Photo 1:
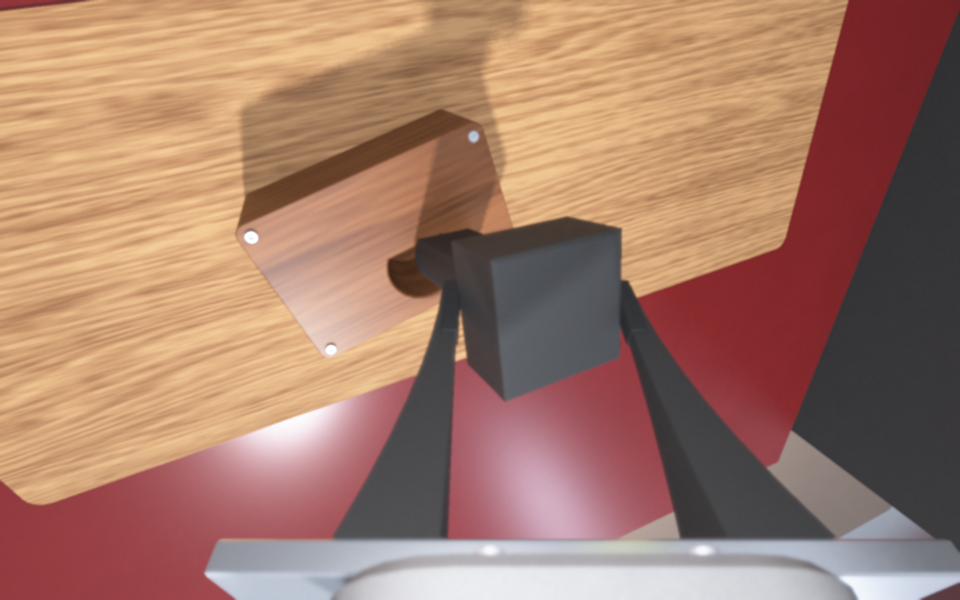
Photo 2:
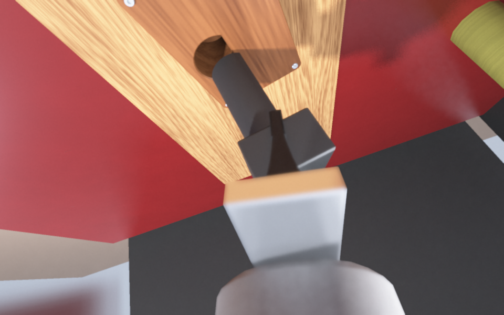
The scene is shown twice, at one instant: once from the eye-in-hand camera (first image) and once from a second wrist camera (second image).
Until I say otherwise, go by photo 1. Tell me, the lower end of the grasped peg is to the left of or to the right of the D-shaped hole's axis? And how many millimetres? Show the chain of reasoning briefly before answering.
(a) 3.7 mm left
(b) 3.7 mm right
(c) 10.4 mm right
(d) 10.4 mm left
Tip at (446, 251), D-shaped hole at (424, 265)
Gap along the axis ≈ 2.8 mm
Pushed straight in, it lands at (444, 249)
Its miss has a component of 21.5 px to the right
Scale that way ≈ 2.06 px/mm
Offset = 21.5 / 2.06 = 10.4 mm
So: c
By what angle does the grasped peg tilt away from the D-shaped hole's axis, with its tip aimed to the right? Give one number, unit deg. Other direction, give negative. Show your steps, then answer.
Tip at (446, 251)
50 mm back along its center line: (496, 278)
If it were straight, that would be at (485, 301)
The difference has a component of 11.1 px to the right
At about 2.52 px/mm, that's 11.1 / 2.52 = 4.4 mm
Its back end leans asin(4.4 / 50) = 5° that way, so its tip points to the left
So: -5
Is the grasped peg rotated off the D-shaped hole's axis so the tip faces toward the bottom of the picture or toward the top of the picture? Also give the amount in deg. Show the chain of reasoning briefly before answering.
Tip at (446, 251)
50 mm back along its center line: (496, 278)
If it were straight, that would be at (485, 301)
The difference has a component of 19.6 px toward the top of the picture
At about 2.35 px/mm, that's 19.6 / 2.35 = 8.3 mm
Its back end leans asin(8.3 / 50) = 10° that way, so its tip points toward the bottom of the picture
So: Down, 10°
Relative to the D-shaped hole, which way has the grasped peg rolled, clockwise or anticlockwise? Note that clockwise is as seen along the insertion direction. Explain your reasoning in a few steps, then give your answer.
Across its tip, its midline runs from (442, 226) to (449, 276)
Matched to the D-shaped hole, that would run from (436, 228) to (456, 273)
So it's rolled about 17° clockwise
So: Clockwise
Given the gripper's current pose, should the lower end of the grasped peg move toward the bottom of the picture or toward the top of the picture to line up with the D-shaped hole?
Down
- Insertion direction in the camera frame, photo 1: [-0.36, -0.46, 0.81]
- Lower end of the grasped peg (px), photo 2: (231, 71)
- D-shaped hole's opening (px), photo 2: (219, 59)
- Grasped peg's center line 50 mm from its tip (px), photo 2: (262, 123)
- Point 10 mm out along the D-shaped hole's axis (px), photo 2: (222, 68)
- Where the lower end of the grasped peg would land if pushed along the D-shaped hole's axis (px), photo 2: (230, 68)
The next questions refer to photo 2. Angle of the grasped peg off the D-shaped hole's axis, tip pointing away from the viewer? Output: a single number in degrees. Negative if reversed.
-6
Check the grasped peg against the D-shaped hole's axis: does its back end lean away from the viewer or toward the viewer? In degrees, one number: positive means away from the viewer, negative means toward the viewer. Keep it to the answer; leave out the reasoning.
+6
